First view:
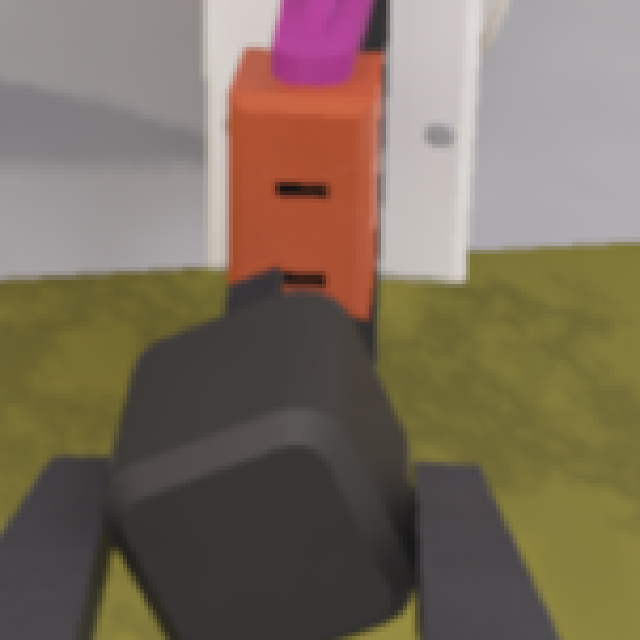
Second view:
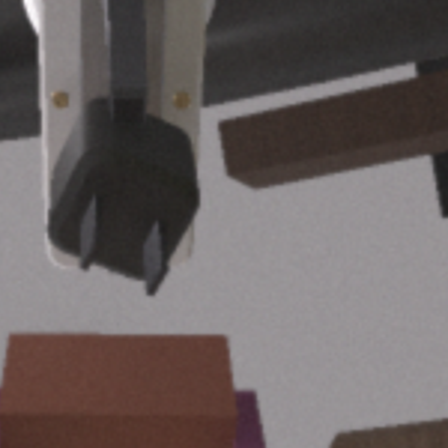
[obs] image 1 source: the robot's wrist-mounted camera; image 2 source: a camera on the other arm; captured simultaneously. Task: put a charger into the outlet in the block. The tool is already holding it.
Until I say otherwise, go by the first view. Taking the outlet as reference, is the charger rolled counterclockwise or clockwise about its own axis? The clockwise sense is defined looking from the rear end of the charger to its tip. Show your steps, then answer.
Across its tip, its midline runs from (253, 335) to (304, 316)
Matched to the outlet, that would run from (251, 325) to (306, 326)
So it's rolled about 24° counterclockwise
Answer: counterclockwise
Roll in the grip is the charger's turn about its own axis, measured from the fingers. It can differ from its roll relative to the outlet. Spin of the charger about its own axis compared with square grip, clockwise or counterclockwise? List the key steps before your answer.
Across its tip, its midline runs from (253, 335) to (304, 316)
Square in the fingers, that would run from (251, 325) to (306, 326)
So it's rolled about 24° counterclockwise
Answer: counterclockwise
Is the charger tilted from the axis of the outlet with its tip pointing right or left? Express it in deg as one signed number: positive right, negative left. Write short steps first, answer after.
Tip at (278, 325)
30 mm back along its center line: (266, 468)
If it were straight, that would be at (247, 472)
The difference has a component of 18.1 px right
At about 10.27 px/mm, that's 18.1 / 10.27 = 1.8 mm
Its rear end leans asin(1.8 / 30) = 3° that way, so its tip points left
Answer: -3
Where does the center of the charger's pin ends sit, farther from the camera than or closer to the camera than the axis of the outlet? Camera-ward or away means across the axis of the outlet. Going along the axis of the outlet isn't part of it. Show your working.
The first view: tip at (278, 325), outlet at (300, 235)
The second view: tip at (124, 270), outlet at (137, 377)
Let g be the gap along the axis, d the offset away from the first view's camera, and s the offset to the right in the first view
s ≈ -0.3 mm
In the first view it looks 10.5 mm out along the axis: 0.44 g + 0.9 d = 10.5
In the second view it looks 18.4 mm out along the axis: 0.65 g + 0.11 d - 0.75 s = 18.4
Solving: g = 28.3 mm, d = -2.2 mm
Answer: closer
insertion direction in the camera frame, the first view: [0.04, -0.38, 0.93]
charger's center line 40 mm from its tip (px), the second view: (121, 168)
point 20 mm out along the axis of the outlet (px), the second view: (136, 298)
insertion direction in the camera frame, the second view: [-0.01, 0.60, -0.80]
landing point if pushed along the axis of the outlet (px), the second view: (124, 377)
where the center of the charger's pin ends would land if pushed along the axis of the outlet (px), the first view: (301, 221)
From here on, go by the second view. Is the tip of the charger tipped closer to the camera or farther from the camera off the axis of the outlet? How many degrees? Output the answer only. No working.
closer, 4°
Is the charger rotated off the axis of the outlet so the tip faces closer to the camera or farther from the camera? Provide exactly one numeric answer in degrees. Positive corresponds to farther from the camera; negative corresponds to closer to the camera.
-4
